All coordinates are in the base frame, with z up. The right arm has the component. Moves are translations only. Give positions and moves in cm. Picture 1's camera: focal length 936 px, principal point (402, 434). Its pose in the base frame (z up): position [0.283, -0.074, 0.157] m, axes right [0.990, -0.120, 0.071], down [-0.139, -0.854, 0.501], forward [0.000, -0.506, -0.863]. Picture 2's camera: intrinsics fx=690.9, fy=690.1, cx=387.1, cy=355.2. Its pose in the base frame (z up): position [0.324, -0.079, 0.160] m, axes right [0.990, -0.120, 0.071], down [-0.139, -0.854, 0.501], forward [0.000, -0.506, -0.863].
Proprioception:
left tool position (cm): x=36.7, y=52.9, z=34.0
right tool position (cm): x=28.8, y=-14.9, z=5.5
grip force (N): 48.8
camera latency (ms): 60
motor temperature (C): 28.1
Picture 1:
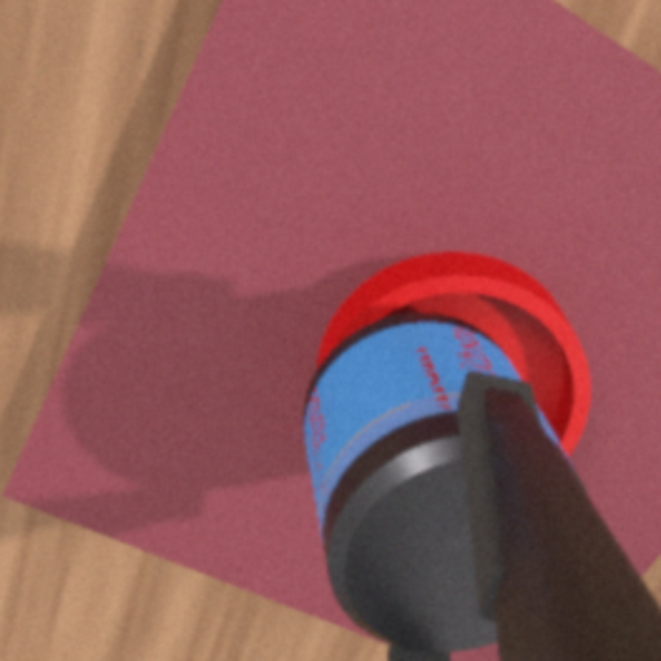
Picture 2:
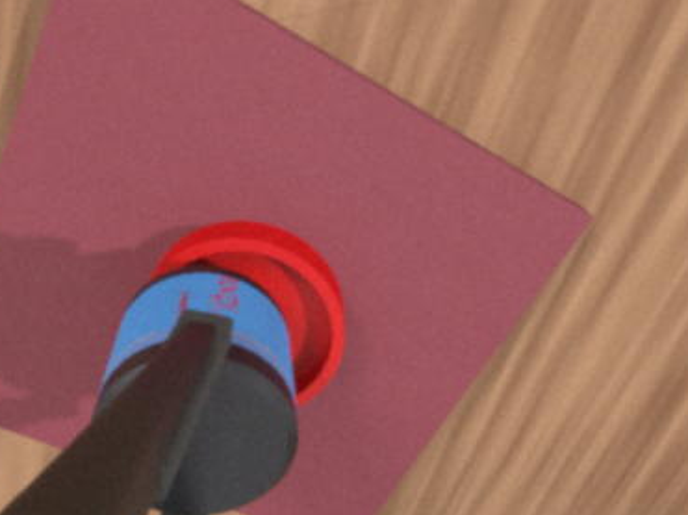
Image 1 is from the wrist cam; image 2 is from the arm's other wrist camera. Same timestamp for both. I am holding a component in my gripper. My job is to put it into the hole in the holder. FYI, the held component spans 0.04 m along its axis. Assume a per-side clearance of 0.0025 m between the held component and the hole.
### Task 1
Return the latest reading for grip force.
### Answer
48.8 N

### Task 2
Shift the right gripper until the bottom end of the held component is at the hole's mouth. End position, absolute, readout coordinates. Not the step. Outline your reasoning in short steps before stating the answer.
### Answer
Now at x=28.8, y=-14.9, z=5.5
Move by x=0.7, y=-0.2, z=-0.2
x: 28.8 + 0.7 = 29.5
y: -14.9 - 0.2 = -15.1
z: 5.5 - 0.2 = 5.3
So: x=29.5, y=-15.1, z=5.3
